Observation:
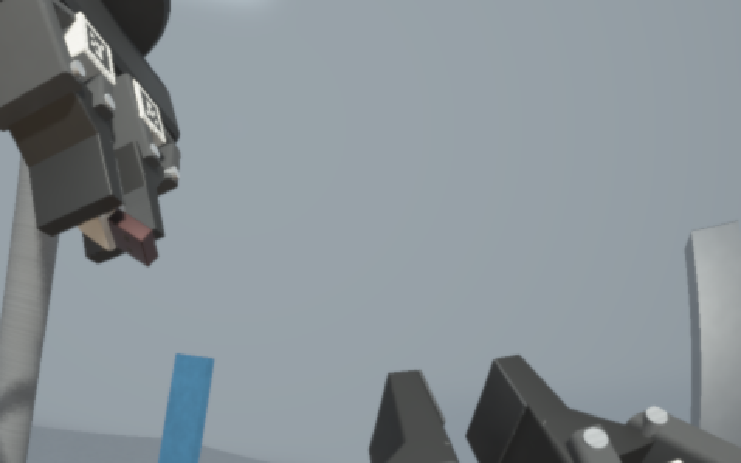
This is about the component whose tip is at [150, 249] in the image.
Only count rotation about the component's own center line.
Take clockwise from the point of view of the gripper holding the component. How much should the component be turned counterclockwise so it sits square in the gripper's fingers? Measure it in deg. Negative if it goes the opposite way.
-22
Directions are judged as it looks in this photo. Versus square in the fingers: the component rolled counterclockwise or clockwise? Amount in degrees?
22 deg clockwise
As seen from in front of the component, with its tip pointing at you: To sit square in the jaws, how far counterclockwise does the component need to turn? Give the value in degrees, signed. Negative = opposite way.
22
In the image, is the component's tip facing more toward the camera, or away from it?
Toward
